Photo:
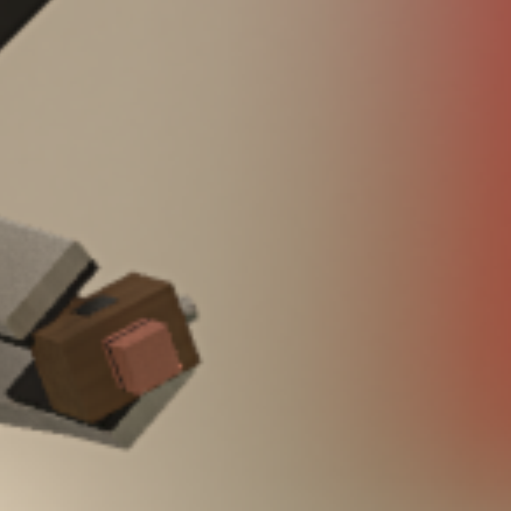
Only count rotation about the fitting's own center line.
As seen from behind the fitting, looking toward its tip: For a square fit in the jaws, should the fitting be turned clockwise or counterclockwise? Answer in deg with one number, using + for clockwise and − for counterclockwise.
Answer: 22
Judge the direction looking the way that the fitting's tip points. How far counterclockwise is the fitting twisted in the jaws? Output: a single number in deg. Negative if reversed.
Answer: 22
